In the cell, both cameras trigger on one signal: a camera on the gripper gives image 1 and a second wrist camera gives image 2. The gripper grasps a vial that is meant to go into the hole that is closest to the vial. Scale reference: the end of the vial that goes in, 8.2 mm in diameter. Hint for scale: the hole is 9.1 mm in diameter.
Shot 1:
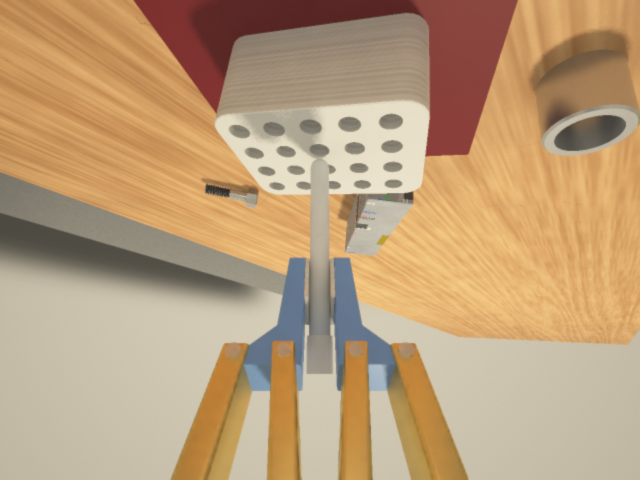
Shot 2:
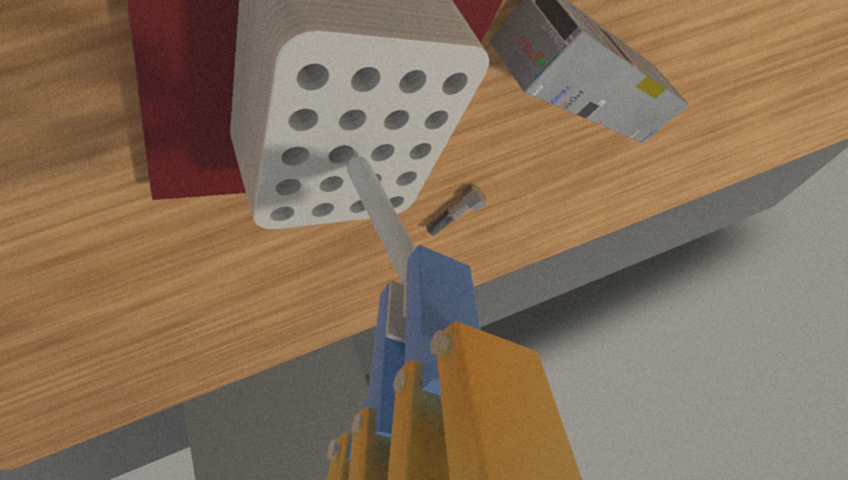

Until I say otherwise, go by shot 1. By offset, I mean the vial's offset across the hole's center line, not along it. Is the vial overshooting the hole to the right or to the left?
right
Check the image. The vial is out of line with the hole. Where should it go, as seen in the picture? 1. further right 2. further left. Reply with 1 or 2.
2
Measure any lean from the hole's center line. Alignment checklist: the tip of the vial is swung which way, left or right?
left
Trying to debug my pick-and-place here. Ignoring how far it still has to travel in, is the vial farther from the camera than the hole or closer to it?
Farther
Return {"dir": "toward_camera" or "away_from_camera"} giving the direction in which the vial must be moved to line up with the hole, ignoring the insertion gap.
{"dir": "toward_camera"}
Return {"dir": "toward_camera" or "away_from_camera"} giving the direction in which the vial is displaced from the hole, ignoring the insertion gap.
{"dir": "away_from_camera"}
